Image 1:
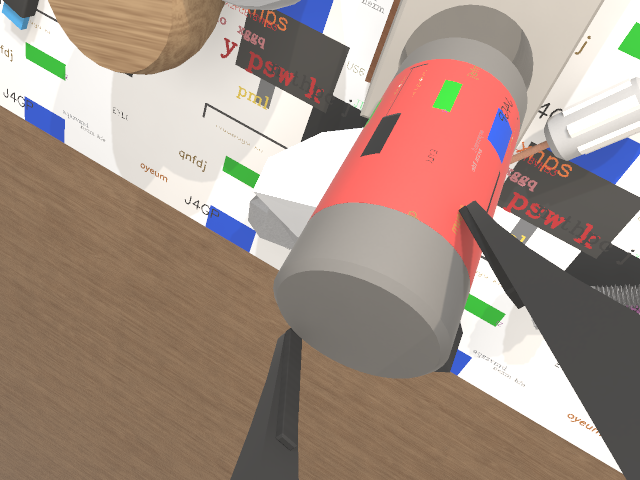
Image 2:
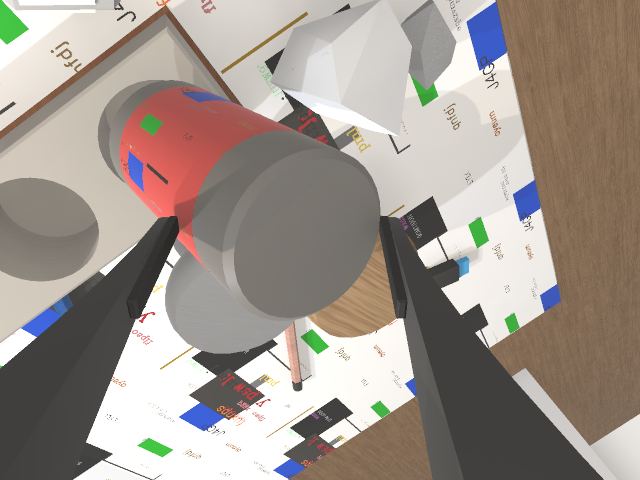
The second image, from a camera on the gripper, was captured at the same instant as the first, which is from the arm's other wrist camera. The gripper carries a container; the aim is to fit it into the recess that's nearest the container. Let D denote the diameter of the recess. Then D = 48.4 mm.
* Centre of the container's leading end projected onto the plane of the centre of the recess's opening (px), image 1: (458, 85)
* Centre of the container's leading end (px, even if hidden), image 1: (459, 96)
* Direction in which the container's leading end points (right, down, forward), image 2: [-0.55, -0.38, 0.75]
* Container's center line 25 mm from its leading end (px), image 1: (440, 138)
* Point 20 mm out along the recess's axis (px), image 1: (464, 94)
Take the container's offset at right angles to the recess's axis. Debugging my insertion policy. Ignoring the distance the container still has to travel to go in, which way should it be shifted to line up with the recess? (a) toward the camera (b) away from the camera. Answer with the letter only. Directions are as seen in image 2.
b
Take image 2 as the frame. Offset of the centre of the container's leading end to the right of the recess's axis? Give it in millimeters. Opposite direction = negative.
3.5
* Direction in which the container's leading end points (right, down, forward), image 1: [0.40, -0.71, 0.58]
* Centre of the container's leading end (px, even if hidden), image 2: (170, 141)
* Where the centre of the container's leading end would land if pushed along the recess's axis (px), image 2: (169, 132)
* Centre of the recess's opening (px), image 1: (463, 73)
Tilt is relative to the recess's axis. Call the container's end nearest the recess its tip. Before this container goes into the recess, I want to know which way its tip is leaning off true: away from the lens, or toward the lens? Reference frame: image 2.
Away from the lens
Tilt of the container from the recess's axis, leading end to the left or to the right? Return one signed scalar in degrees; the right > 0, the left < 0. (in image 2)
-18
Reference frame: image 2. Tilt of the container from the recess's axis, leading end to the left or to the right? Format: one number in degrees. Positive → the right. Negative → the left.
-18
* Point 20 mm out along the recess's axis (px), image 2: (161, 155)
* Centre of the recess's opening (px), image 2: (161, 139)
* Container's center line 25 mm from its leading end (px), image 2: (194, 158)
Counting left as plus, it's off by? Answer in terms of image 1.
1.9 mm
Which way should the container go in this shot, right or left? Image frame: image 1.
It should go right.
